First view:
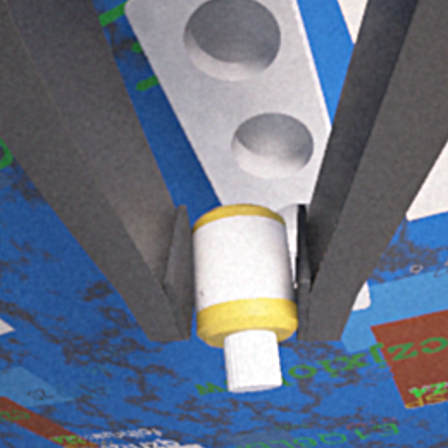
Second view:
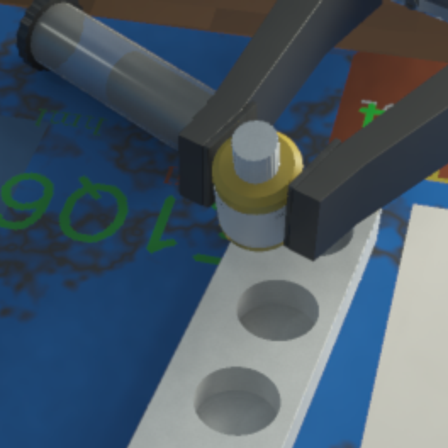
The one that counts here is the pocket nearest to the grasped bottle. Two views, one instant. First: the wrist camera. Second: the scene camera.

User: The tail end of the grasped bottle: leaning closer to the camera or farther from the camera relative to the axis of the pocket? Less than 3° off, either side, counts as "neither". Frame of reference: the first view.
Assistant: farther

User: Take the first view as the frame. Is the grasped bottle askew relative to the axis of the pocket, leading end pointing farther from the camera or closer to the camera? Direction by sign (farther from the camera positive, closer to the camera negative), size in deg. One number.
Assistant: -17

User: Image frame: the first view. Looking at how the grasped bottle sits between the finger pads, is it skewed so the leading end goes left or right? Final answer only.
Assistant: left

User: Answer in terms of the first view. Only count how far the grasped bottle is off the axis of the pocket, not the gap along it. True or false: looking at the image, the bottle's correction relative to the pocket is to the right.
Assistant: True

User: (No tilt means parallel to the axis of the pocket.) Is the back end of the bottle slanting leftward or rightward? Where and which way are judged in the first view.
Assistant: It slants rightward.

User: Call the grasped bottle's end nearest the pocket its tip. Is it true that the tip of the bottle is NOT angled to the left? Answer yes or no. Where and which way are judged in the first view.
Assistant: no

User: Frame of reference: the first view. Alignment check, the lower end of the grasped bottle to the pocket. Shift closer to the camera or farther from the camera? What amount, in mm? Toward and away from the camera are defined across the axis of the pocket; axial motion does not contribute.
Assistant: 0 mm
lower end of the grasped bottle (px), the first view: (237, 223)
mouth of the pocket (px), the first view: (272, 147)
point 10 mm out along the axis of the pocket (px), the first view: (272, 166)
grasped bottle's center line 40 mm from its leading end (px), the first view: (253, 375)
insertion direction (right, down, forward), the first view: [-0.01, -0.82, 0.58]
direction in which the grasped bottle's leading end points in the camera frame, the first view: [-0.12, -0.94, 0.30]
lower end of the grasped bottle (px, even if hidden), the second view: (260, 217)
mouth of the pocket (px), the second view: (277, 309)
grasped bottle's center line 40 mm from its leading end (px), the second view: (255, 146)
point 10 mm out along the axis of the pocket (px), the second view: (279, 288)
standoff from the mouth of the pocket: 35 mm
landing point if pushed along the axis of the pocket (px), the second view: (256, 296)
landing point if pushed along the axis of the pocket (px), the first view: (244, 145)

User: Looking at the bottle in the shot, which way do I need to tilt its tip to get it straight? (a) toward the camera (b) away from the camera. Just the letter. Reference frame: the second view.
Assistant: a

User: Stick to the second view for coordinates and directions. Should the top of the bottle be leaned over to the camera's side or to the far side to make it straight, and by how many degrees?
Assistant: To the far side, 18 degrees.
